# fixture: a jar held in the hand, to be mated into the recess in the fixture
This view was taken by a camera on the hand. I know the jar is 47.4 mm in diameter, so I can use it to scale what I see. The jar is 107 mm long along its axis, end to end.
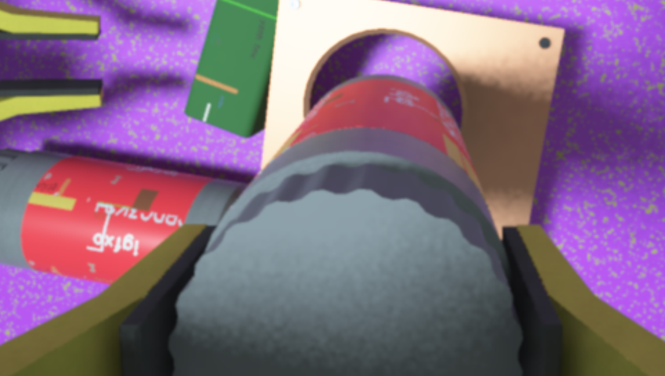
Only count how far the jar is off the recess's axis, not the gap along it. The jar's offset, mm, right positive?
5.5 mm
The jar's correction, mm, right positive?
-5.5 mm
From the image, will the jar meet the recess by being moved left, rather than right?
Yes
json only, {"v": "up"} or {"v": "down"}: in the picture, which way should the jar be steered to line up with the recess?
{"v": "up"}
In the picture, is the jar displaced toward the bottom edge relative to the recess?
Yes
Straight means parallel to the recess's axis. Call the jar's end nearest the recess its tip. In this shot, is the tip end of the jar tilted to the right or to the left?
It's tilted to the left.
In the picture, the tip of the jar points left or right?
left
